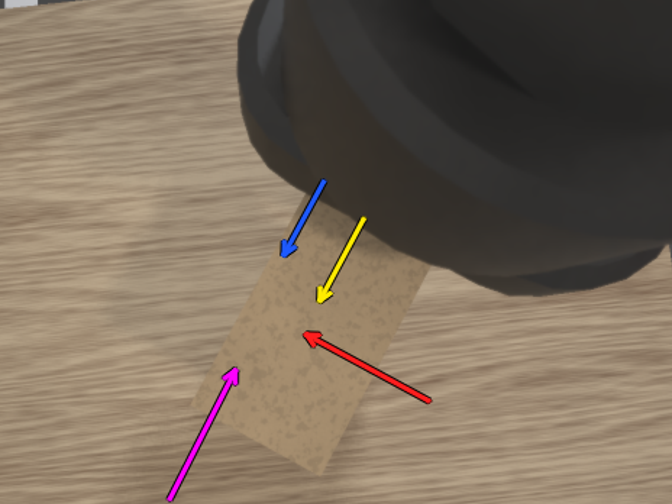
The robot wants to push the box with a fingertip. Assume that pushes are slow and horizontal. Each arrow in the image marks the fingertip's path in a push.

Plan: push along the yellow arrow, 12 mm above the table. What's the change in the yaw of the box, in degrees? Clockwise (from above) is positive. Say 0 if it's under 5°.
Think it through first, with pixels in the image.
The push goes from (363, 218) to (319, 300).
In the image, it goes mostly down.
The center of mass is at (304, 331). Projected to the push's height, it's at (299, 331).
The push's line passes through the center of mass.
Pushing down, through the center of mass, slides it with almost no turn.
Answer: 0
